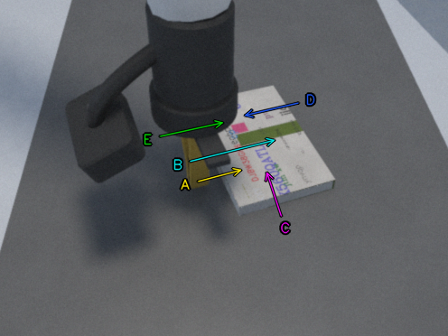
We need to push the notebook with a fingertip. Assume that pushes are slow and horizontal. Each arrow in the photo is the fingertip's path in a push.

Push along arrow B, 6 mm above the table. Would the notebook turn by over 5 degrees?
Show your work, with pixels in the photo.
The push goes from [190, 161] to [273, 140].
In the photo, it goes mostly right.
The center of mass is at [257, 143].
The push's line passes through the center of mass.
Pushing right, through the center of mass, slides it with almost no turn.
Answer: No
